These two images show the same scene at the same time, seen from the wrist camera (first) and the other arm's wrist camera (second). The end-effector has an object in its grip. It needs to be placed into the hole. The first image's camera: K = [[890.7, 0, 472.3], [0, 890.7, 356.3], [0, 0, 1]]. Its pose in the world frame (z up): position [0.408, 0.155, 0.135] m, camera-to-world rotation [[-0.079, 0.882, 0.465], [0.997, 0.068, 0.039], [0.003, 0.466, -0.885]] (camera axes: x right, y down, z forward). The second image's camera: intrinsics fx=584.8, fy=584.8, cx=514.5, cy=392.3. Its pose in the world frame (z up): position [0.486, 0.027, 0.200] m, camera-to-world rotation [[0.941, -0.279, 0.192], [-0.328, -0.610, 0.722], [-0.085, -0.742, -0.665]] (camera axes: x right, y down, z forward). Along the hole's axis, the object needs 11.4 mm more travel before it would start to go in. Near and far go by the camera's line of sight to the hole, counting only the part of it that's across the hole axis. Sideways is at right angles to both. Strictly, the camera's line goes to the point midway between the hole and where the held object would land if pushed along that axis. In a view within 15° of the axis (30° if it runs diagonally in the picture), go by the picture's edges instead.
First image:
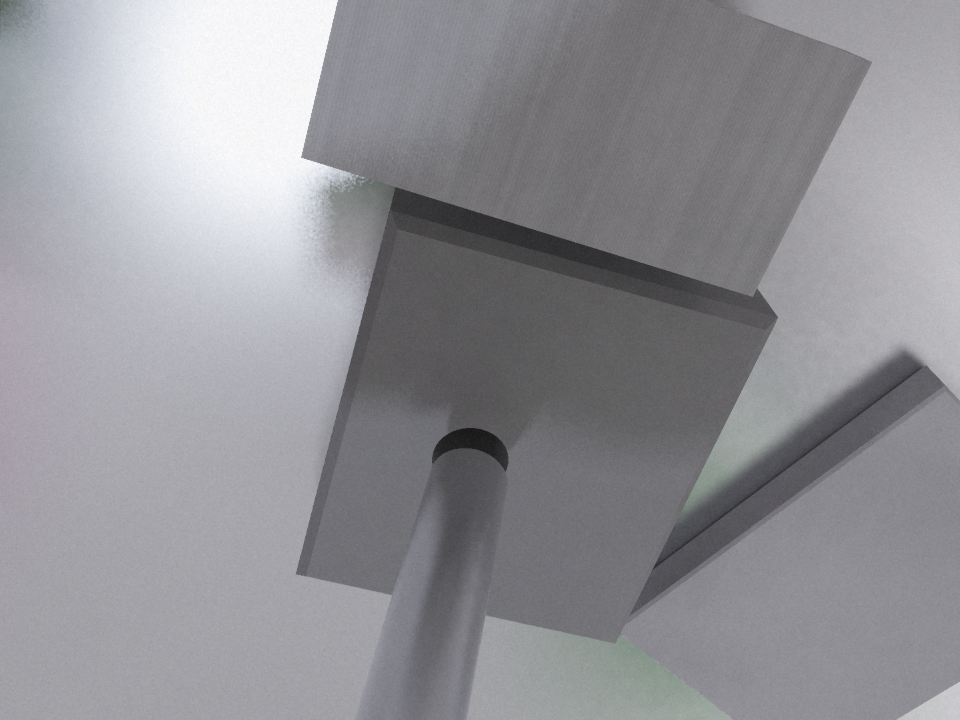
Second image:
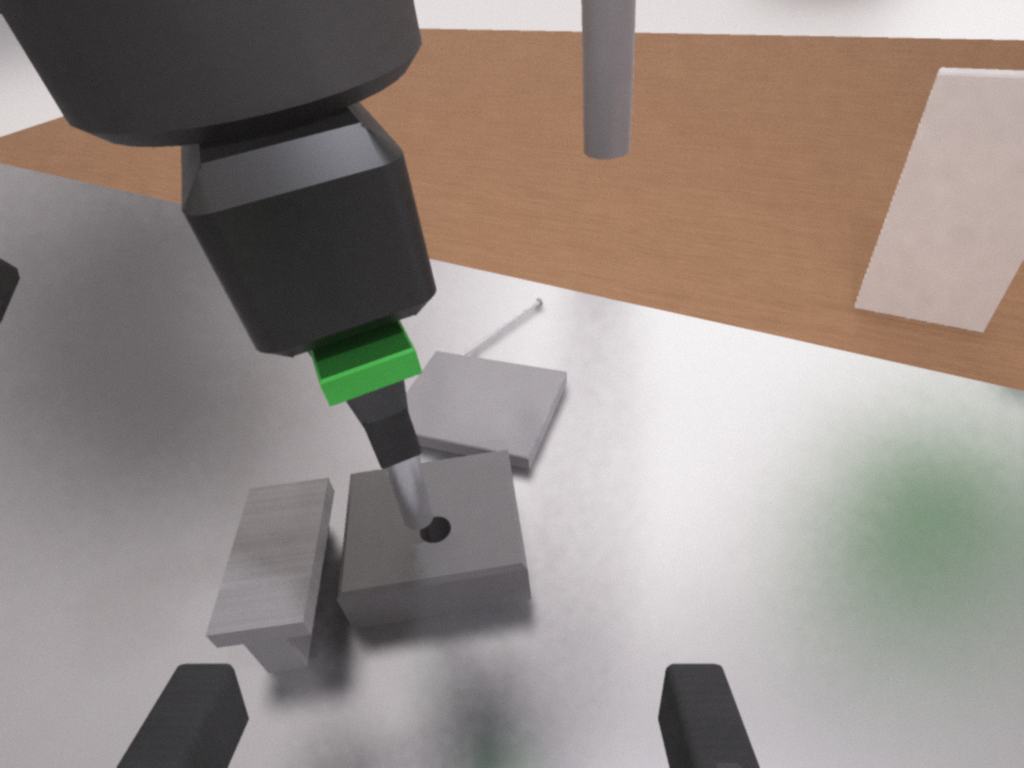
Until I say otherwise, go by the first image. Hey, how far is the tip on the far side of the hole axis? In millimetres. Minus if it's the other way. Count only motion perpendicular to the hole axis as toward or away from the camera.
-4.3
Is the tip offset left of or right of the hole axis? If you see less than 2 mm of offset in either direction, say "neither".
neither
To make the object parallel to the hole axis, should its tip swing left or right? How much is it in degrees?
8° left
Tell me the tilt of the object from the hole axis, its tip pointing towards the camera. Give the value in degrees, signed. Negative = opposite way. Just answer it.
0
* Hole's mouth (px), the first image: (470, 460)
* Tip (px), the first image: (468, 481)
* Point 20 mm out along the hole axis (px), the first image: (470, 546)
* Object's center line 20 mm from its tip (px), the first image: (444, 580)
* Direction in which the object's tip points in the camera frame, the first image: [0.14, -0.47, 0.87]
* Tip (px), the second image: (418, 515)
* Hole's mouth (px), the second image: (435, 529)
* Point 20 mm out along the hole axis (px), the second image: (425, 495)
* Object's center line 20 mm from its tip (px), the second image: (409, 485)
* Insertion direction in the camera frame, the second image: [0.08, 0.74, 0.67]
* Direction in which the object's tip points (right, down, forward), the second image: [0.02, 0.65, 0.76]
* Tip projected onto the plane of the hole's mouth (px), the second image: (424, 534)
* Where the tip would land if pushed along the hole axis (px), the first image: (468, 436)
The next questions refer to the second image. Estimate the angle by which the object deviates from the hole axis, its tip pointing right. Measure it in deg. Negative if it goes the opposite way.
-1
